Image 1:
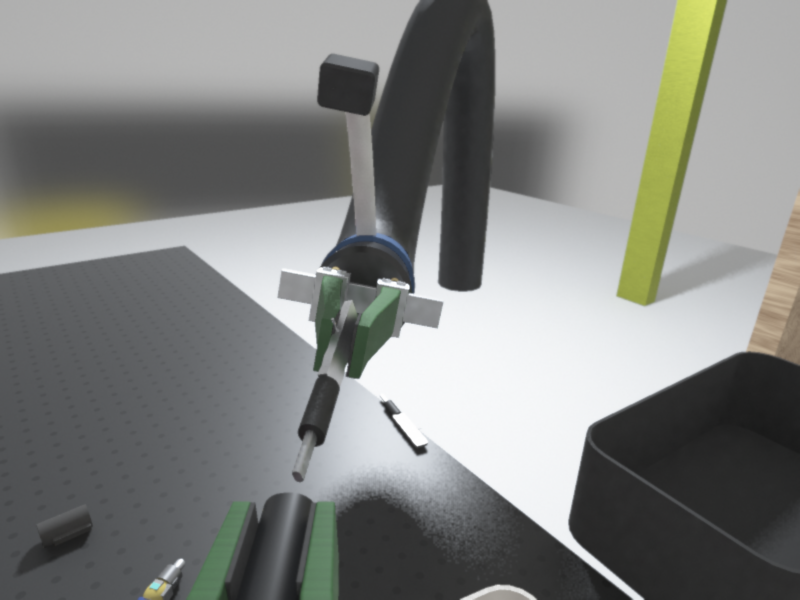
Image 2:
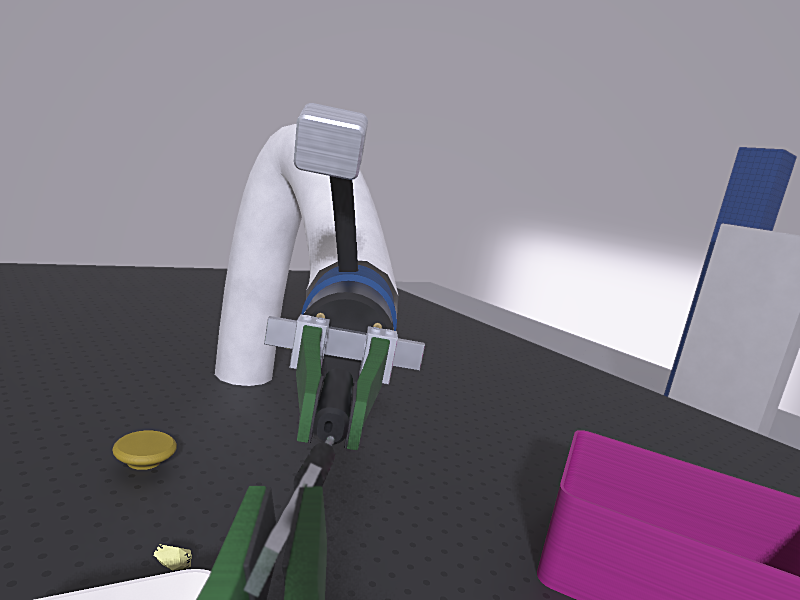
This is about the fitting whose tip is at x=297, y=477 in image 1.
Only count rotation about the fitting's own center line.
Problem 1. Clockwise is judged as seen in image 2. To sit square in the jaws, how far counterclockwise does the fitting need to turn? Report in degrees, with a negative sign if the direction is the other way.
25

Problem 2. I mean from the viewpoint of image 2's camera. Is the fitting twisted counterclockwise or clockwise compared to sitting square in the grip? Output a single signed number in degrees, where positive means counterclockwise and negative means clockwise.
-25

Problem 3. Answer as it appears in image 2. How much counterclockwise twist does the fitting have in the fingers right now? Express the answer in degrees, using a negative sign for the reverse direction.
-25

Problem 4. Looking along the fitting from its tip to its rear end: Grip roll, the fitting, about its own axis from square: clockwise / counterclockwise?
Counterclockwise
